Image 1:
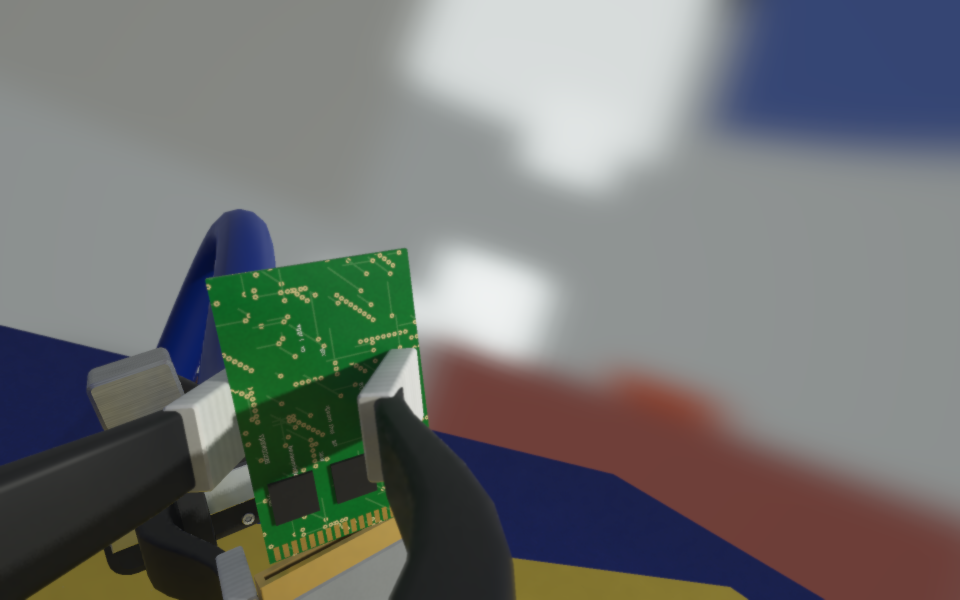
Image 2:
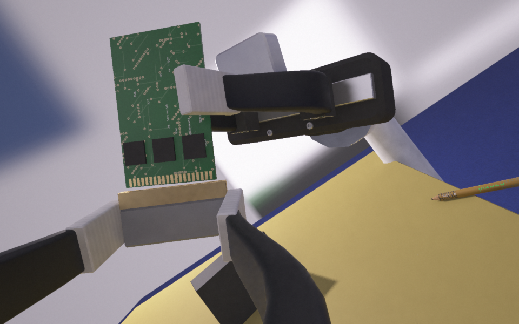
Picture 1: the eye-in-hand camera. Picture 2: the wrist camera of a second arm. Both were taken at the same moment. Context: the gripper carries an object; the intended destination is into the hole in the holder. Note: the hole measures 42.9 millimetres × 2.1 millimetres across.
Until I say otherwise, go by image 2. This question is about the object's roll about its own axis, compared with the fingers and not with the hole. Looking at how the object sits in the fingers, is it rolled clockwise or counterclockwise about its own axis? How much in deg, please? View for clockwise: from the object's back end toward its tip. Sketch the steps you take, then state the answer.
Across its tip, its midline runs from (127, 187) to (215, 179)
Square in the fingers, that would run from (144, 184) to (202, 182)
So it's rolled about 28° counterclockwise
=> counterclockwise, 28°

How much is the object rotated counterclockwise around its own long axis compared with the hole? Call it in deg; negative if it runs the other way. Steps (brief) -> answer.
Across its tip, its midline runs from (127, 187) to (215, 179)
Matched to the hole, that would run from (122, 188) to (217, 178)
So it's rolled about 12° clockwise
=> -12

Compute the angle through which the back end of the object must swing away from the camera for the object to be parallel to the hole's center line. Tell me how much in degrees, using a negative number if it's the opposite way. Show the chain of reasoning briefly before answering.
Tip at (170, 183)
50 mm back along its center line: (158, 71)
If it were straight, that would be at (155, 70)
The difference has a component of 1.2 px away from the camera
At about 0.67 px/mm, that's 1.2 / 0.67 = 1.8 mm
Its back end leans asin(1.8 / 50) = 2° that way, so its tip points towards the camera
=> -2

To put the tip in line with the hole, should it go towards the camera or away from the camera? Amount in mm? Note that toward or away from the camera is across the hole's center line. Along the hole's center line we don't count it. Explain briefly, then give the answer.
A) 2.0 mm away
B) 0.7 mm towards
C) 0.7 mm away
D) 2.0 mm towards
Image 2: tip at (170, 183), hole at (173, 186)
Image 1: tip at (359, 528), hole at (351, 532)
Let g be the gap along the axis, d the offset away from image 2's camera, and s the offset to the right in image 2
s ≈ -1.0 mm
In image 2 it looks 1.3 mm out along the axis: 0.99 g + 0.1 d = 1.3
In image 1 it looks 0.3 mm out along the axis: 0.83 g - 0.47 d - 0.31 s = 0.3
Solving: g = 1.1 mm, d = 2.0 mm
=> D

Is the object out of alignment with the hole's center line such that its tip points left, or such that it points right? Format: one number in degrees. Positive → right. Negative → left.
-1

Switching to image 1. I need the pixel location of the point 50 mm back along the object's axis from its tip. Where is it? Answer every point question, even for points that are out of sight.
(327, 341)

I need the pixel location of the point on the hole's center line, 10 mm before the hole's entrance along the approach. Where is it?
(345, 497)

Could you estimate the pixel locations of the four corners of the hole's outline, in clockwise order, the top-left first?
(262, 575), (420, 493), (424, 496), (265, 580)

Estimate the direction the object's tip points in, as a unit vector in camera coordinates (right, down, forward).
[0.08, 0.96, 0.25]

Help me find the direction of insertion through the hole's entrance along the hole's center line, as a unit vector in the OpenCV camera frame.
[0.10, 0.97, 0.22]

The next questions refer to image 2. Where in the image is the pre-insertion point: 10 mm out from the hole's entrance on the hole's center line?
(170, 163)

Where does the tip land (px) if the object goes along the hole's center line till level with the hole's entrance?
(170, 186)

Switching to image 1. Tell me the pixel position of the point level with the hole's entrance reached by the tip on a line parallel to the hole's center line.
(359, 532)
